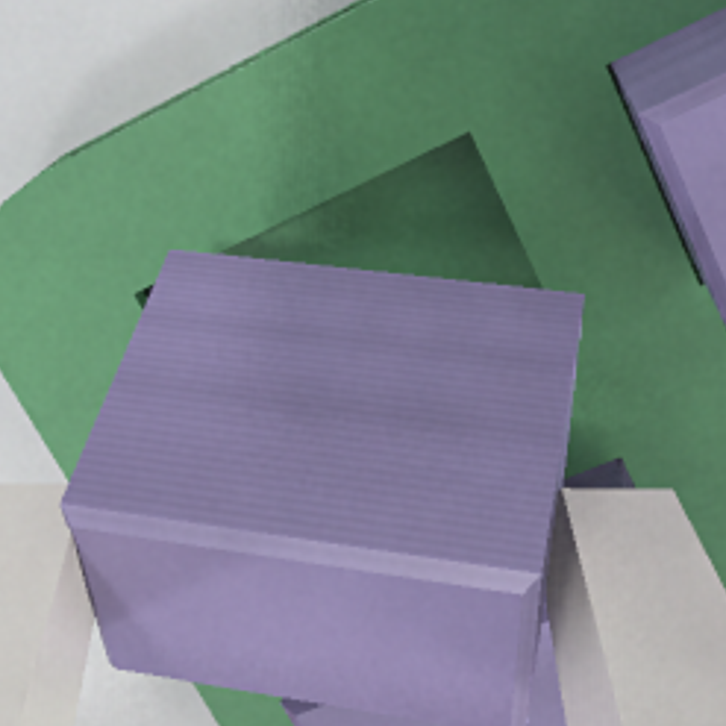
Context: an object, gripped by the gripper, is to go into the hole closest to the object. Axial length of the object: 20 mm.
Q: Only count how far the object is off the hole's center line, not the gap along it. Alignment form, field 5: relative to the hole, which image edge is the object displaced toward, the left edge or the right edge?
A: Right edge

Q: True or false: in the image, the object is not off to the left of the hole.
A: True

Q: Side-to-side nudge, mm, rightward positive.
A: -2.2 mm

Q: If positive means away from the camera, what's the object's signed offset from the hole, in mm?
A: -1.0 mm

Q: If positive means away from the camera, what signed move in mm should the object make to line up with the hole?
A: +1.0 mm

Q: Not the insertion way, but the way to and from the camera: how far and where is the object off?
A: 1.0 mm too close to the camera

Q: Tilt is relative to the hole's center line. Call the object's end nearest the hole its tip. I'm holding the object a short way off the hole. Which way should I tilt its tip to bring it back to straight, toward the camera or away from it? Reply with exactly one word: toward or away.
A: away

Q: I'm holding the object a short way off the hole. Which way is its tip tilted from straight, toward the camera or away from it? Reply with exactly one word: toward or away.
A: toward

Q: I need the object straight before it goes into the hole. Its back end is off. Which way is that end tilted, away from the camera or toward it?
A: Away from the camera.

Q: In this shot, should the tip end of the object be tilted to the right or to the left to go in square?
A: It should be tilted to the left.

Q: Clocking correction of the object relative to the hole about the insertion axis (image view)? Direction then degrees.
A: CCW 28.1 deg

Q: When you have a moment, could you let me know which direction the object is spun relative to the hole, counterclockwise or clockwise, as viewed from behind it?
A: Clockwise

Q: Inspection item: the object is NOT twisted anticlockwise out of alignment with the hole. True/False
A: True
